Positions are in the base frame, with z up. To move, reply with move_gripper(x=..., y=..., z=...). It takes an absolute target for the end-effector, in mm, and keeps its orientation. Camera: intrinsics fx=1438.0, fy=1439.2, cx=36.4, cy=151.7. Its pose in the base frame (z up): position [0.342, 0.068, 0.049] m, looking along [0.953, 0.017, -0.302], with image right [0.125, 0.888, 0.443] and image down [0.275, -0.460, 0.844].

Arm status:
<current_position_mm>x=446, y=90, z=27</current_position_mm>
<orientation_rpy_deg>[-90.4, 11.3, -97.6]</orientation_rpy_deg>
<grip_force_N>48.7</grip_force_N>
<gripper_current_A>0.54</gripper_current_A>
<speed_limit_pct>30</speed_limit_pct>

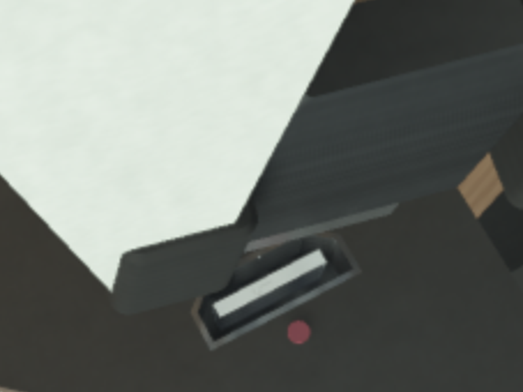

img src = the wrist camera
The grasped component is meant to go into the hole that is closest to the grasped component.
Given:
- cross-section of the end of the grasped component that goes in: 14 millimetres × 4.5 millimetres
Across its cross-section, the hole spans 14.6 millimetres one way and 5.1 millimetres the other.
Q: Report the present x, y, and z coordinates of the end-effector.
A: x=446, y=90, z=27
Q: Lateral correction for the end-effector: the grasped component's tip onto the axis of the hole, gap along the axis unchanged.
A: move_gripper(x=446, y=86, z=29)
